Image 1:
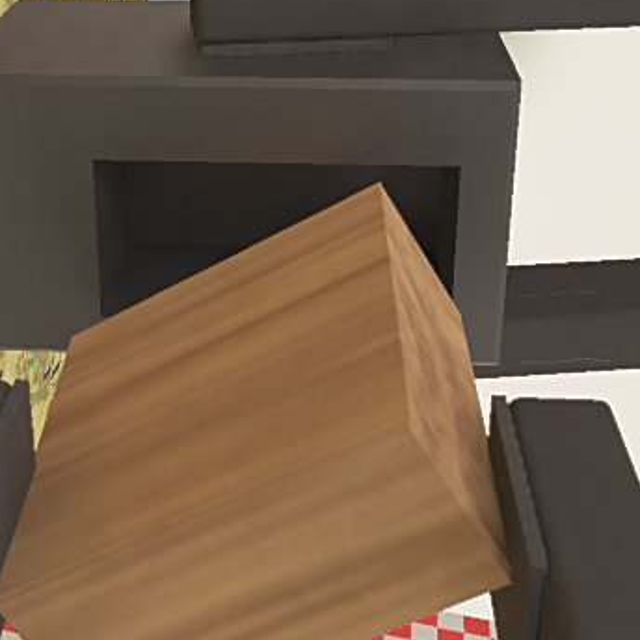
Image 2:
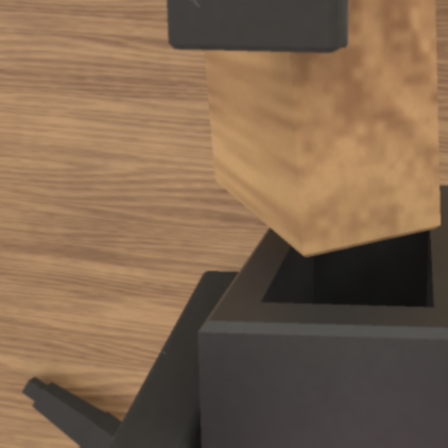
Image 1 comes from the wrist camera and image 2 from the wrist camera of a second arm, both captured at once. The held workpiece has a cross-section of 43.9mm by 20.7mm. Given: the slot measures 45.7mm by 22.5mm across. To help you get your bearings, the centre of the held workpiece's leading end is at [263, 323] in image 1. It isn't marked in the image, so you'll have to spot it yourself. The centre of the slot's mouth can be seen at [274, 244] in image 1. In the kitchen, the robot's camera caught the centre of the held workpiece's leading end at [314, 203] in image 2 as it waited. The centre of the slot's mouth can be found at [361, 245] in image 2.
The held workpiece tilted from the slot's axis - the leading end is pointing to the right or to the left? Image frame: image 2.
Right

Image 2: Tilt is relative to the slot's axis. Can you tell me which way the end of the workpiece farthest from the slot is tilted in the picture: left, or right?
Left

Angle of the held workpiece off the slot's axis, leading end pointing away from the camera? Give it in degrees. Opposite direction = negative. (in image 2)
0.8

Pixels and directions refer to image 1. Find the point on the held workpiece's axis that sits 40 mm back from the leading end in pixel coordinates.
[250, 549]

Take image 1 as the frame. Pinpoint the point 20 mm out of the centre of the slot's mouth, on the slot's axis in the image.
[266, 321]

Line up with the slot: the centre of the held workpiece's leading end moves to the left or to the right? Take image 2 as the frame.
Right

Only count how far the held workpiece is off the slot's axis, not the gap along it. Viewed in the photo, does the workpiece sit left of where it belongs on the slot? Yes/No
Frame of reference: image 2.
Yes

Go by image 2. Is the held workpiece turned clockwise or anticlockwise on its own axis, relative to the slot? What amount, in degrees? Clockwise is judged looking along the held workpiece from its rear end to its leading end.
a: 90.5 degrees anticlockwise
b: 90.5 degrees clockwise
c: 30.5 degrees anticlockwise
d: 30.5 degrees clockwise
c

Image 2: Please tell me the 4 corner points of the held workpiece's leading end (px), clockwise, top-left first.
[219, 184], [319, 168], [435, 228], [305, 257]

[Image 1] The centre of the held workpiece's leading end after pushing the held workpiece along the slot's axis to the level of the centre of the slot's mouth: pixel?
[265, 299]

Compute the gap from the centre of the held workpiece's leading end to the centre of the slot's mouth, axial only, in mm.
6 mm

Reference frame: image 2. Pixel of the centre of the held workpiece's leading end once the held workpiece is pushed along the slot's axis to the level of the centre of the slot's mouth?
[314, 241]

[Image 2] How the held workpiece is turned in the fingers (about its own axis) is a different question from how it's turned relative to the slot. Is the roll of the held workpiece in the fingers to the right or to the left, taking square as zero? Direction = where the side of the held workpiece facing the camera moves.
Right

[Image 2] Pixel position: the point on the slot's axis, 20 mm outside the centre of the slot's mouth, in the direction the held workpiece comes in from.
[362, 123]

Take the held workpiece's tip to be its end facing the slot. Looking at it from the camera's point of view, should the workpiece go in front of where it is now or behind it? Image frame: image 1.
front

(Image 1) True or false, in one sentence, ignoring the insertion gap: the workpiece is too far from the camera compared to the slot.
True, it is too far from the camera.

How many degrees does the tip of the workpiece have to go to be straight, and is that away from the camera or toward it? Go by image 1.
2.9°, away from the camera

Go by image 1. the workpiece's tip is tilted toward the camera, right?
yes

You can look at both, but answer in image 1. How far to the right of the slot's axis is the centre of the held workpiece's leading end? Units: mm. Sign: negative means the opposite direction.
0
